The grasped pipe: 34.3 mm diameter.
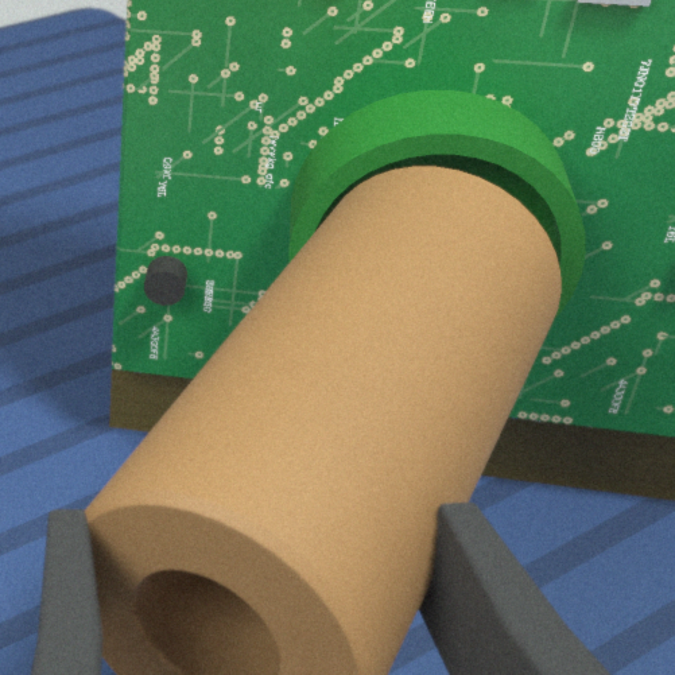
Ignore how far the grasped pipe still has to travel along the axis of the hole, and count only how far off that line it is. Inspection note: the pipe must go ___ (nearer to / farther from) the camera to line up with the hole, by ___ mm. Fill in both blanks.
Farther from, 9.3 mm

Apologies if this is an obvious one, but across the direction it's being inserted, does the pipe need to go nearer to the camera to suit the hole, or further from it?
further

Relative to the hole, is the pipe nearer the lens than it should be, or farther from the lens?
Nearer

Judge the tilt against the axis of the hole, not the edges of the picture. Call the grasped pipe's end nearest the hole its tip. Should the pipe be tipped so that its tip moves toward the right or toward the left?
Its tip should move toward the left.
